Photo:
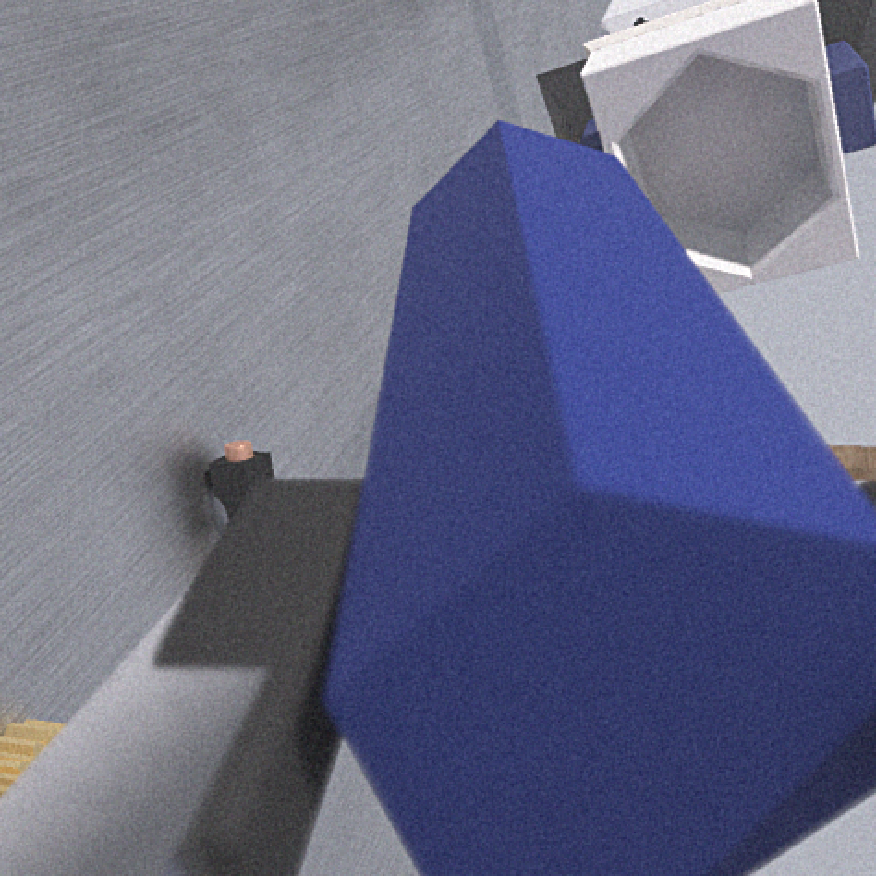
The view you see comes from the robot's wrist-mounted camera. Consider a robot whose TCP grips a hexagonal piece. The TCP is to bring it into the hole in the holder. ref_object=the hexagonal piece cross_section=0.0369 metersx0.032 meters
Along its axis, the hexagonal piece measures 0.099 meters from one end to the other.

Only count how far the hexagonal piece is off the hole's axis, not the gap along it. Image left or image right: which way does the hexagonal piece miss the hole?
Image left

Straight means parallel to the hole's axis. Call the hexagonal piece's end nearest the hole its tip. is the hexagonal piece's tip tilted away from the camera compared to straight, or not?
yes

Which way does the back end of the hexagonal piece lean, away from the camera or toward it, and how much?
Toward the camera, 6 degrees.

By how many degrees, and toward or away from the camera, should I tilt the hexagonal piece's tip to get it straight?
6 degrees, toward the camera.

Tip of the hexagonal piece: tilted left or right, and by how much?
Left by 12°

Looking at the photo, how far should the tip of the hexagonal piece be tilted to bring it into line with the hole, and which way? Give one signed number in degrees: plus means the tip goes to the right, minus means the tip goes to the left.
12°

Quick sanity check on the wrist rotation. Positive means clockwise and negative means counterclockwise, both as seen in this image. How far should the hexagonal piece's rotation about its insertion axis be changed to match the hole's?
-6°

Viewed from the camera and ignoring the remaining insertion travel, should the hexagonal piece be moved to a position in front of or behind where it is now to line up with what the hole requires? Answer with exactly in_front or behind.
in_front
